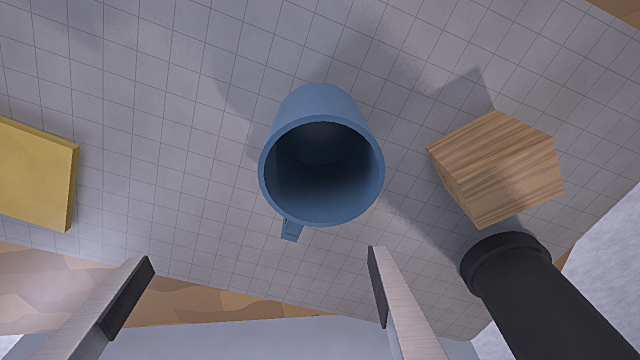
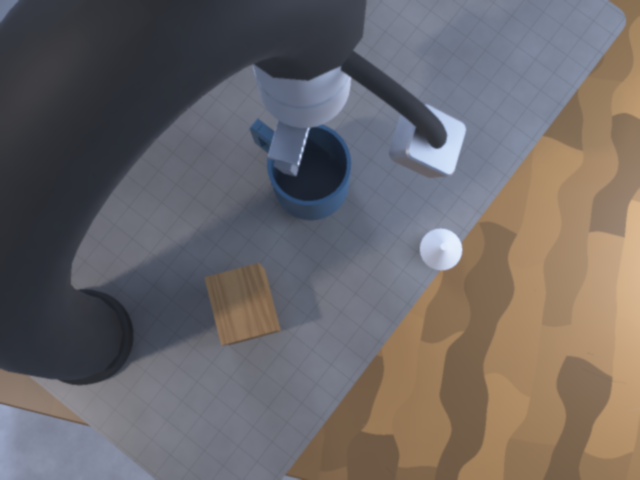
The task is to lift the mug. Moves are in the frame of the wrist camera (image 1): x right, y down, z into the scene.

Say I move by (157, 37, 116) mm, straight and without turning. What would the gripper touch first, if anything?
Nothing

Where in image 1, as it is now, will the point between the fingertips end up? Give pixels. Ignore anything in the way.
(478, 265)

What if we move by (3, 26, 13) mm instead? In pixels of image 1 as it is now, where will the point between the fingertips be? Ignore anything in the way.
(272, 306)

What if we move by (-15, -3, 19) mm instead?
(236, 242)

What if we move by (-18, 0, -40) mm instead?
(164, 300)

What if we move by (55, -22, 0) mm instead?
(389, 207)

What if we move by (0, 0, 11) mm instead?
(264, 252)

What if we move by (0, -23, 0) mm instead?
(259, 203)

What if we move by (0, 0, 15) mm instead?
(266, 250)

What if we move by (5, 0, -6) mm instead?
(269, 263)
